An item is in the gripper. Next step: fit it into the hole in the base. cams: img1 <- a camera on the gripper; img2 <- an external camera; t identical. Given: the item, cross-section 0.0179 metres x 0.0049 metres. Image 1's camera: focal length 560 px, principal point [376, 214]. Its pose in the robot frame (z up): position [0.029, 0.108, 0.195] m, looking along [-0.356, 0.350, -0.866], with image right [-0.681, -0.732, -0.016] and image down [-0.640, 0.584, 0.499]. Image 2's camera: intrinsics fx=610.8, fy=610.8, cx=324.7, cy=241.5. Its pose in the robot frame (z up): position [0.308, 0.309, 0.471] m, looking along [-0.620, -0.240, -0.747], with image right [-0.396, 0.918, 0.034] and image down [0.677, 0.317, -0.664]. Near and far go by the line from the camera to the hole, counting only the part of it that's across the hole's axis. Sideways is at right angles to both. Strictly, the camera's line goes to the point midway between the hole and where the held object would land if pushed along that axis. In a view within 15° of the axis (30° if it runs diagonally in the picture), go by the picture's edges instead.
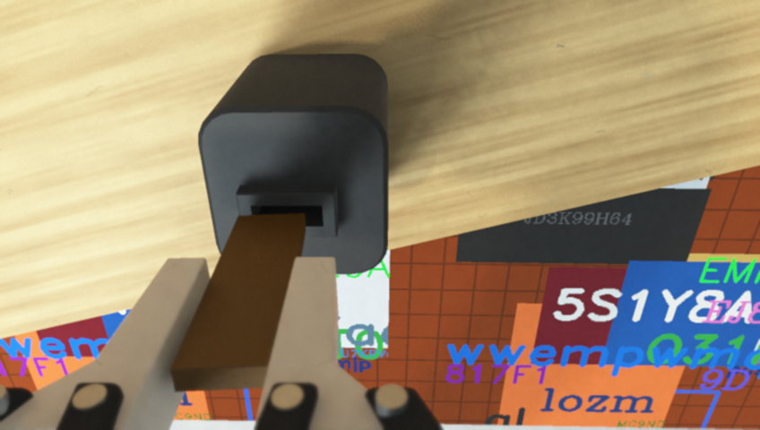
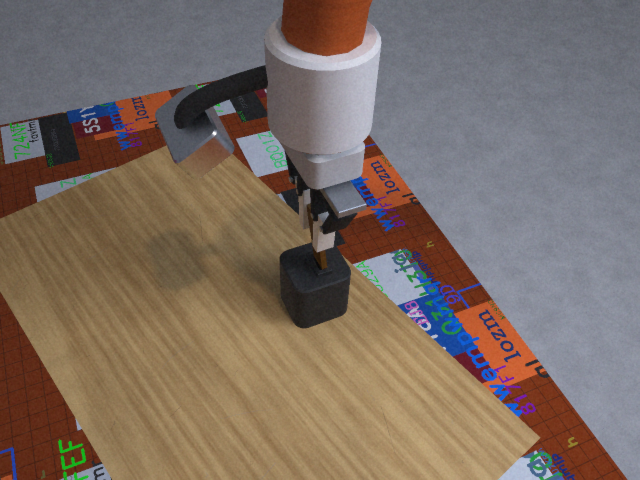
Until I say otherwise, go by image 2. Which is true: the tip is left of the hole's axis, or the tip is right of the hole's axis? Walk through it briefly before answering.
Tip at [320, 261], hole at [318, 261]
Gap along the axis ≈ 3.4 mm
Pushed straight in, it lands at [320, 264]
Its miss has a component of 1.8 px right
Scale that way ≈ 1.15 px/mm
Offset = 1.8 / 1.15 = 1.6 mm
So: Right
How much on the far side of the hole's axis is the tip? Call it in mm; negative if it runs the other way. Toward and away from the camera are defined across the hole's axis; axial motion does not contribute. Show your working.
Image 2: tip at [320, 261], hole at [318, 261]
Image 1: tip at [272, 222], hole at [287, 216]
Let g be the gap along the axis, d the offset away from image 2's camera, and s the offset to the right in image 2
s ≈ 1.5 mm
In image 2 it looks -0.3 mm out along the axis: 0.64 g + 0.77 d = -0.3
In image 1 it looks -3.3 mm across the axis (right is positive): 0.99 d - 0.11 s = -3.3
Solving: g = 3.3 mm, d = -3.2 mm
So: -3.2
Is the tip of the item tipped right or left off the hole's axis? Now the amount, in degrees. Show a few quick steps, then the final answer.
Tip at [320, 261]
10 mm back along its center line: [319, 254]
If it were straight, that would be at [320, 254]
The difference has a component of 1.4 px left
At about 1.17 px/mm, that's 1.4 / 1.17 = 1.2 mm
Its back end leans asin(1.2 / 10) = 7° that way, so its tip points right
So: Right, 7°
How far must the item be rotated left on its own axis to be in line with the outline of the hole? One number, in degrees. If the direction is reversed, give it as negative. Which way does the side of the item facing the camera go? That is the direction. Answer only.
0
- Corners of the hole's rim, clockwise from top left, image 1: [250, 205], [322, 205], [323, 226], [253, 226]
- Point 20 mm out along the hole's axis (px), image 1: [274, 256]
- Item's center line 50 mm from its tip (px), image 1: [239, 332]
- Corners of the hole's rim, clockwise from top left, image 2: [310, 254], [317, 252], [327, 268], [319, 270]
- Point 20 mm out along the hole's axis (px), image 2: [319, 246]
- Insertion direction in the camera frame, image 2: [-0.03, 0.66, 0.75]
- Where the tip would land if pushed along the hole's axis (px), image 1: [274, 216]
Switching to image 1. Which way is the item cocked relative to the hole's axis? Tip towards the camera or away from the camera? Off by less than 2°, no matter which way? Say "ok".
Away
